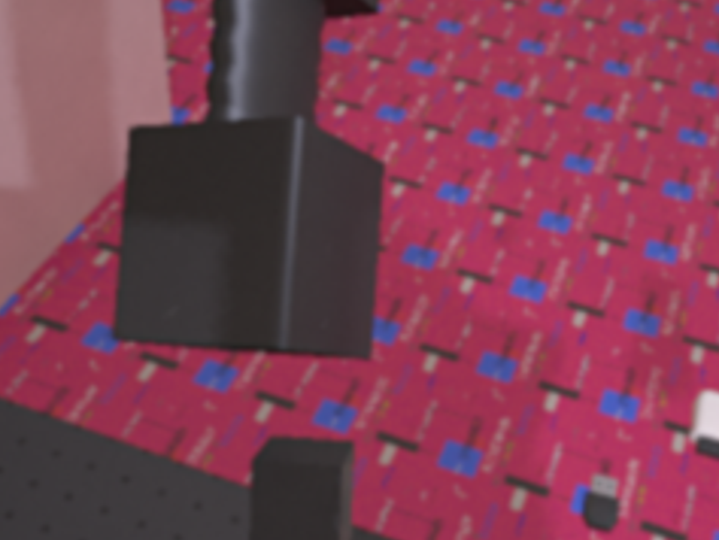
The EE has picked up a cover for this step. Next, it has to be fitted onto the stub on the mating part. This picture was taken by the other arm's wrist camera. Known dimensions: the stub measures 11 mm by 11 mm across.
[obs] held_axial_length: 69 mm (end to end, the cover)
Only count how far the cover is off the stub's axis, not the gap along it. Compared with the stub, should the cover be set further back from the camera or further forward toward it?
Further back

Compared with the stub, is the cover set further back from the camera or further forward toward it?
Further forward

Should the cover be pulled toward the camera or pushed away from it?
pushed

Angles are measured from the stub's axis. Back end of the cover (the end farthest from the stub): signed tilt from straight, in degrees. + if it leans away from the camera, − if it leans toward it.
13°

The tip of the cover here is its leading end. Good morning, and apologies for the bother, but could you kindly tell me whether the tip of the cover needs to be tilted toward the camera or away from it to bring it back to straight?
Away

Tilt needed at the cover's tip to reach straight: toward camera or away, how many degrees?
Away, 13°

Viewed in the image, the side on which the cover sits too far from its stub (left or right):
Left

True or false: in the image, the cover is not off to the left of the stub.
False

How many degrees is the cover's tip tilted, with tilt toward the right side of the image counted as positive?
-3°
